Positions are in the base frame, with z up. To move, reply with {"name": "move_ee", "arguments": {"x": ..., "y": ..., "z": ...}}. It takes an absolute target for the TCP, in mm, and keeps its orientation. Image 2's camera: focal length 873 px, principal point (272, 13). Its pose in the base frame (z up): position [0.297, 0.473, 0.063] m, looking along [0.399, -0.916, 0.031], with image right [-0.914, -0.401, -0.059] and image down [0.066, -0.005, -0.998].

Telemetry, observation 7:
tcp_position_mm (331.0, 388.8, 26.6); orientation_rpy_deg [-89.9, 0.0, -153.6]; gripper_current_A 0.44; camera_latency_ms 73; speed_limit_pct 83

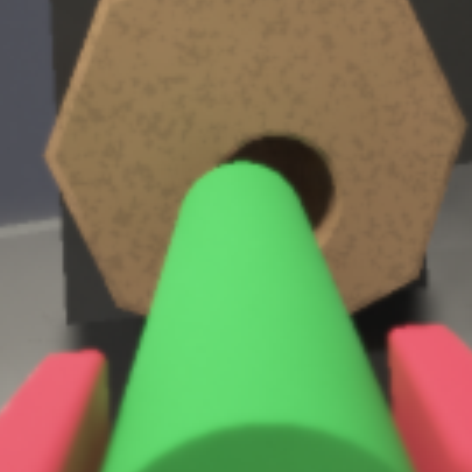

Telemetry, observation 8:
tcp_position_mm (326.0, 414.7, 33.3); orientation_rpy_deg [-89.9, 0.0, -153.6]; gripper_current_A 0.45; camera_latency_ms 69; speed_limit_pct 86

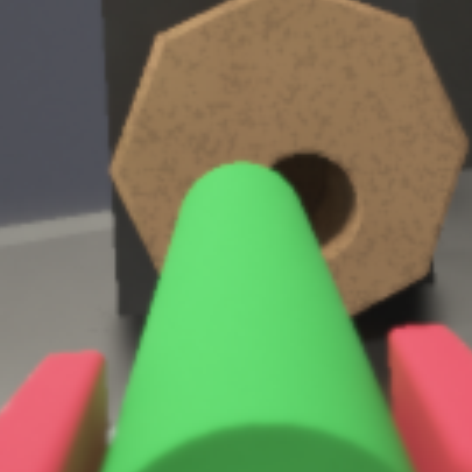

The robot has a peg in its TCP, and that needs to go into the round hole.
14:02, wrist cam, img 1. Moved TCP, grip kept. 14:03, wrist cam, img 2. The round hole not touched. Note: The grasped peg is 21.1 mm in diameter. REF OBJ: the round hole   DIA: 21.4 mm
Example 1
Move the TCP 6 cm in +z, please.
{"name": "move_ee", "arguments": {"x": 326.0, "y": 414.7, "z": 93.3}}

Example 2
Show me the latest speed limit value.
86%
